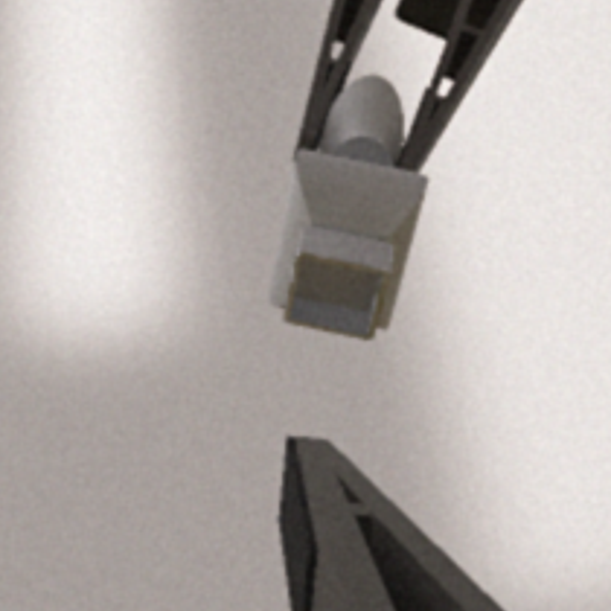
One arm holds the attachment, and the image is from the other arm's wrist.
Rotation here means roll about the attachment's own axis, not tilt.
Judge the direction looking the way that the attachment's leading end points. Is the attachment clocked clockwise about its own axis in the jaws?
Yes
